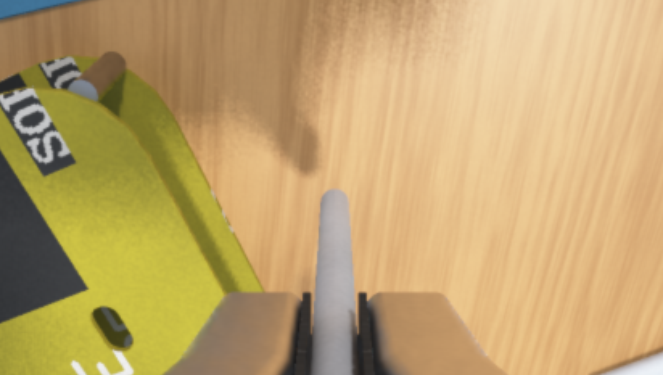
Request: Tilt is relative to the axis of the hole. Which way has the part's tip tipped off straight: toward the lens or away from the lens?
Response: Away from the lens, by 8.2°.
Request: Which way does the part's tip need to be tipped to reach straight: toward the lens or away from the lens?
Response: Toward the lens, by 8.2°.
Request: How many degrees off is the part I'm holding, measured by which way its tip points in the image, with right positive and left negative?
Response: 1.7°
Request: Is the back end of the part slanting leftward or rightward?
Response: It slants leftward.
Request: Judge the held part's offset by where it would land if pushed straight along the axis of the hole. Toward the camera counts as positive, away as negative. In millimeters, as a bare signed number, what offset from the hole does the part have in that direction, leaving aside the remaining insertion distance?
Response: 38
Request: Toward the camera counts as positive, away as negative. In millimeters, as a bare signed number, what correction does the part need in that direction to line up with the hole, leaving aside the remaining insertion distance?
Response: -38
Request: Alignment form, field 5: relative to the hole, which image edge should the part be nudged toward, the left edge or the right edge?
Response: Left edge
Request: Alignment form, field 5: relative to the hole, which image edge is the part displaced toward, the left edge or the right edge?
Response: Right edge
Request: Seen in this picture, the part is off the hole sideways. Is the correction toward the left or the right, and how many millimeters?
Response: Toward the left, 32 mm
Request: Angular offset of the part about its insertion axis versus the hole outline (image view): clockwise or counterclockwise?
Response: clockwise
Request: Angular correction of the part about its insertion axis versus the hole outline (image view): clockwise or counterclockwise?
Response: counterclockwise
